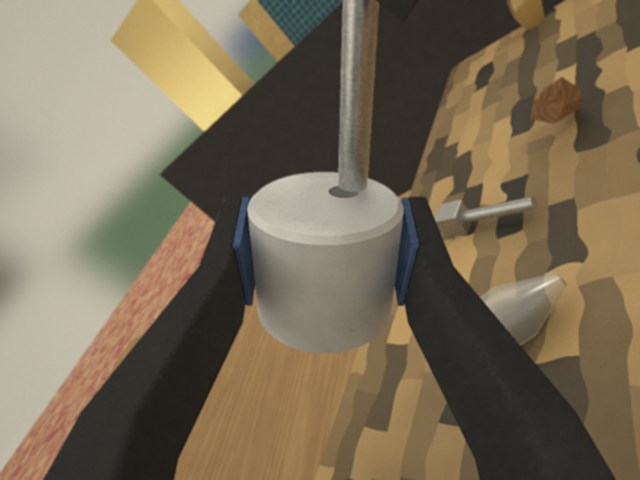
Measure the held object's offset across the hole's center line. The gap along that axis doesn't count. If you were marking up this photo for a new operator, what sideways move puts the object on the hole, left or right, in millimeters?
Left, 2.2 mm
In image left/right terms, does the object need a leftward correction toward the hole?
Yes
